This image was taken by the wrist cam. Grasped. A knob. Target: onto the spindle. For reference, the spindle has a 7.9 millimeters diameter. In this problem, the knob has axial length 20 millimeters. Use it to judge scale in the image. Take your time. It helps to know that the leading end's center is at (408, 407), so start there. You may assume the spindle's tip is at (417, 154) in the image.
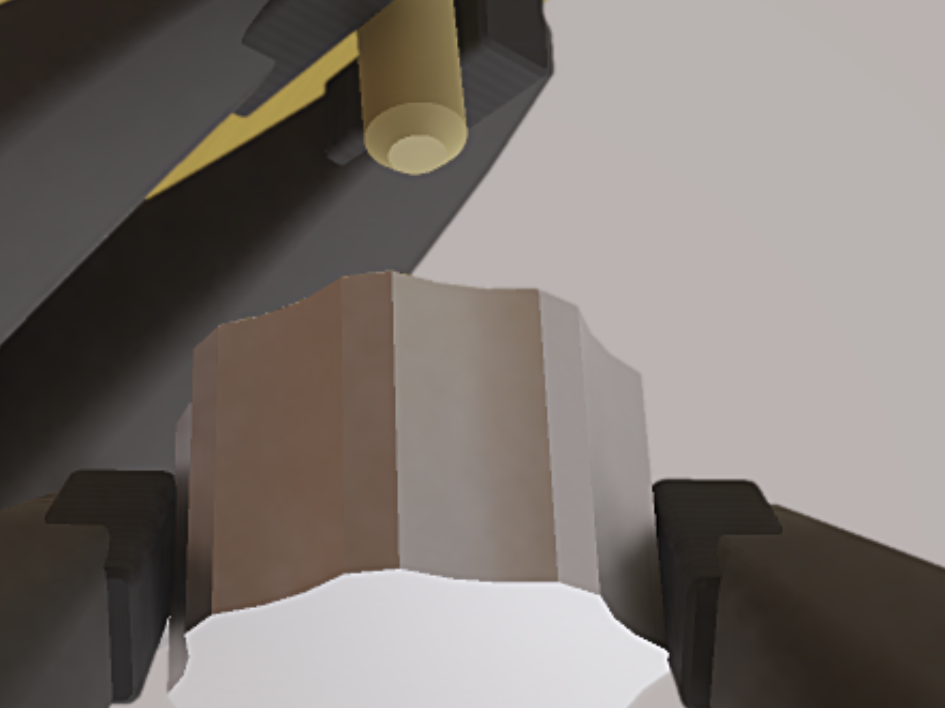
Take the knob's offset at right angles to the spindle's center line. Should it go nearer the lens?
No
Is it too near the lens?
Yes
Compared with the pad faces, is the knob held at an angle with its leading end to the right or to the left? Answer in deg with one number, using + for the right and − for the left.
-2
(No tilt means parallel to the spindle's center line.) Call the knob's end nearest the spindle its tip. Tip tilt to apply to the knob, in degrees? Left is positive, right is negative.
+3°
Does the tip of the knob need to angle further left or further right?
Further left
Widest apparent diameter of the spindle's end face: 59 px
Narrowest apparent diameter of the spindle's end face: 38 px
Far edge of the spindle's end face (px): (418, 173)
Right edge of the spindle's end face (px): (446, 152)
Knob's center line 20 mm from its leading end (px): (416, 678)
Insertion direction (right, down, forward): [-0.07, -0.90, 0.44]
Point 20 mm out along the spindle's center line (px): (437, 375)
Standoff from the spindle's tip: 26 mm
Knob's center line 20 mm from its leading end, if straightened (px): (431, 677)
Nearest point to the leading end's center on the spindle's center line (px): (444, 447)
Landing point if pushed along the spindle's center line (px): (383, 107)
